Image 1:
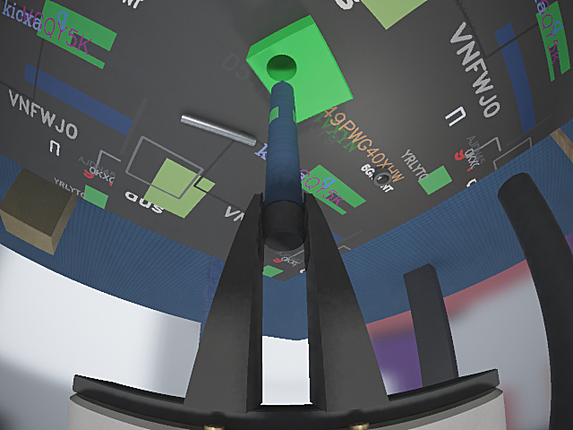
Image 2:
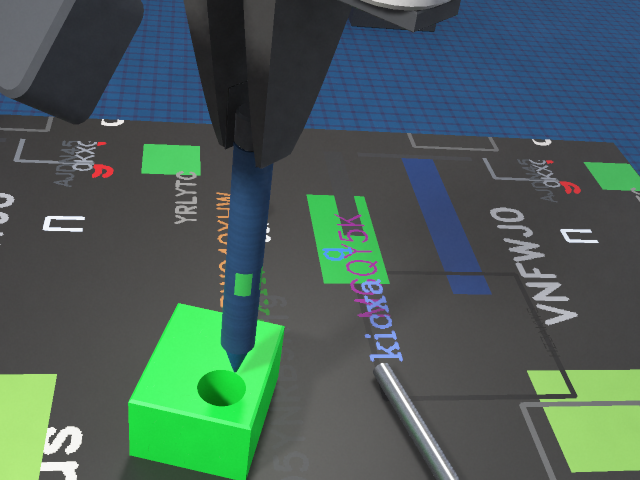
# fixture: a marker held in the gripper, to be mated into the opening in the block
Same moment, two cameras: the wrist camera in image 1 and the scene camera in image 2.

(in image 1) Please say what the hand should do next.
Move the marker 8.9 mm toward the viewer. Then push it straight in.
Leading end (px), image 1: (282, 80)
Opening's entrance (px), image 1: (281, 68)
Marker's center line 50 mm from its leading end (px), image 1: (282, 114)
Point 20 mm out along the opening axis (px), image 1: (281, 78)
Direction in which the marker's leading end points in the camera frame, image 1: [-0.02, -0.80, 0.61]
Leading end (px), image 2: (235, 371)
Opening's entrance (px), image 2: (221, 387)
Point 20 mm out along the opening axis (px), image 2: (223, 357)
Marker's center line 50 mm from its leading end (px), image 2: (242, 290)
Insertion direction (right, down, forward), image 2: [-0.12, 0.79, 0.60]
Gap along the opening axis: 4.1 mm
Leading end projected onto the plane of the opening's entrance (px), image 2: (234, 377)
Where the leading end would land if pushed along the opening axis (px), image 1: (282, 78)
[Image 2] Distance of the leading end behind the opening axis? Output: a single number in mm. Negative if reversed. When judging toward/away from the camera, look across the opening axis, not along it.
6.9
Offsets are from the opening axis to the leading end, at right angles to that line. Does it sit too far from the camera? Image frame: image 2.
Yes.
